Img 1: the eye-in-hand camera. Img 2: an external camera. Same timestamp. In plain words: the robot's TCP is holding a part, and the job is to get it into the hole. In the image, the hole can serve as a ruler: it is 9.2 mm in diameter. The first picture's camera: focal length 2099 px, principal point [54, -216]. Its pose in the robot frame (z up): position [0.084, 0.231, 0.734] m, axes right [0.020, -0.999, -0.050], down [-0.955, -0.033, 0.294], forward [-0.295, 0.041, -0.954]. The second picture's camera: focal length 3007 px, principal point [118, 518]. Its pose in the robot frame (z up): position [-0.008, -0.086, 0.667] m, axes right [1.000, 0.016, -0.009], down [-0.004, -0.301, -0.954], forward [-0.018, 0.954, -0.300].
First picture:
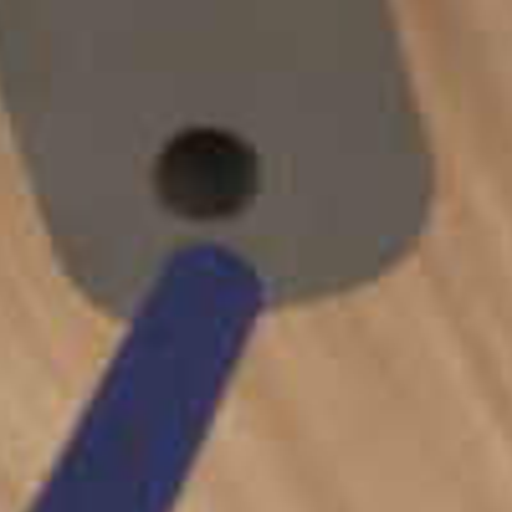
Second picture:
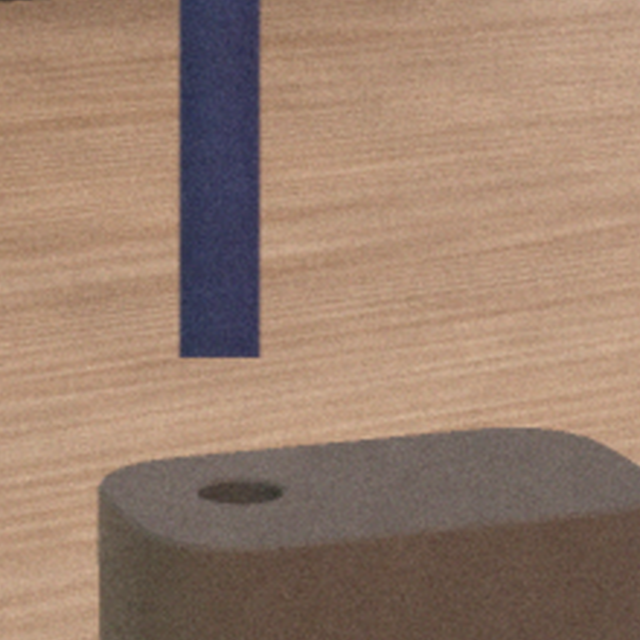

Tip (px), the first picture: [210, 291]
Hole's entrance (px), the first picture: [205, 177]
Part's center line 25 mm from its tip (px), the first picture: [122, 470]
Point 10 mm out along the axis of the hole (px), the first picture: [207, 235]
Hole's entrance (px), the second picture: [240, 490]
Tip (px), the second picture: [219, 357]
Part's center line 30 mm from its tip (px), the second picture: [219, 73]
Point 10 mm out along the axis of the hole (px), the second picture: [240, 400]
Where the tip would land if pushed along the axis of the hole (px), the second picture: [219, 491]
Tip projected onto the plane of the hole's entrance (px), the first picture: [207, 200]

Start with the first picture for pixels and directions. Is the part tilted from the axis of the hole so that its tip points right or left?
Right

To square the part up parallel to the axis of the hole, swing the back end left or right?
Right

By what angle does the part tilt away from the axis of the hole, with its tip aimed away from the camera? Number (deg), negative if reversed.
1.5

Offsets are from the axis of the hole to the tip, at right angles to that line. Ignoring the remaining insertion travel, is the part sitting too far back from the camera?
Yes.
